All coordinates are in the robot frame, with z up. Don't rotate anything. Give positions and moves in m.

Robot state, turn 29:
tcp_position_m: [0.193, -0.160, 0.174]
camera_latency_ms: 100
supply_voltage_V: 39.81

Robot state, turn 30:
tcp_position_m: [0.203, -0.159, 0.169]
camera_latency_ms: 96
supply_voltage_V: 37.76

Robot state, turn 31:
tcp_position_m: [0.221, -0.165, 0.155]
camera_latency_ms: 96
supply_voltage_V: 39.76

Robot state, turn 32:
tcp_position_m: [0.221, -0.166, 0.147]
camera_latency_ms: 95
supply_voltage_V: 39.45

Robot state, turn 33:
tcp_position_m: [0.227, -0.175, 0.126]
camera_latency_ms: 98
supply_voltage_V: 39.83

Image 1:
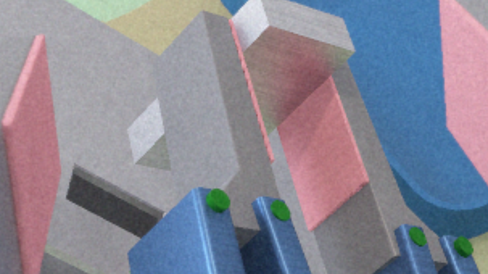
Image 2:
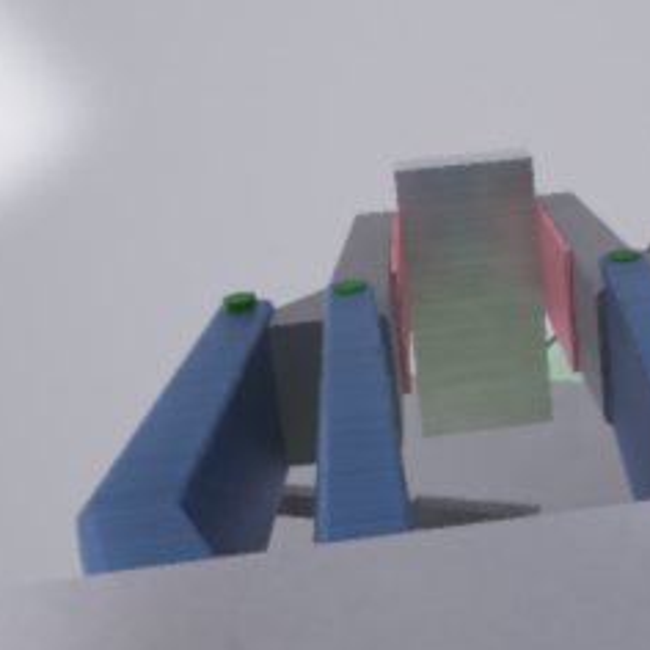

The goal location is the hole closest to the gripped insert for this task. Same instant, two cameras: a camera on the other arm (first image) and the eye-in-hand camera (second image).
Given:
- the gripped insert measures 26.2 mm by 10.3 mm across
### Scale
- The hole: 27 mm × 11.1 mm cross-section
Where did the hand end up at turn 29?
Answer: [0.193, -0.160, 0.174]
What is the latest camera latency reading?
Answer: 98 ms
